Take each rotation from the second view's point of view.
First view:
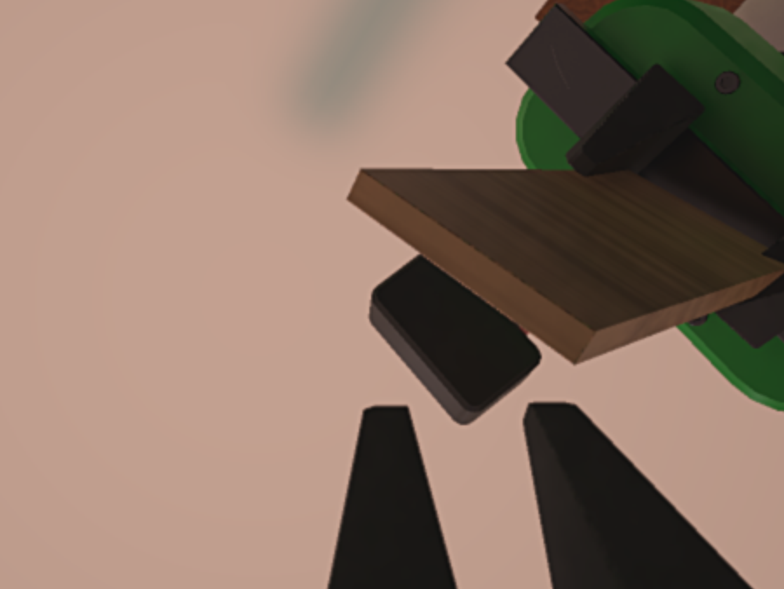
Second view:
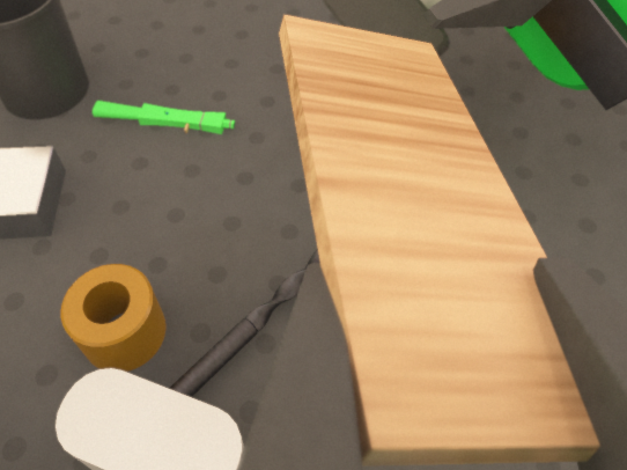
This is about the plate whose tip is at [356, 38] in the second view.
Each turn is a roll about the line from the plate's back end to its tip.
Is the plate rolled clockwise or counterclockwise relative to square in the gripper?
Clockwise
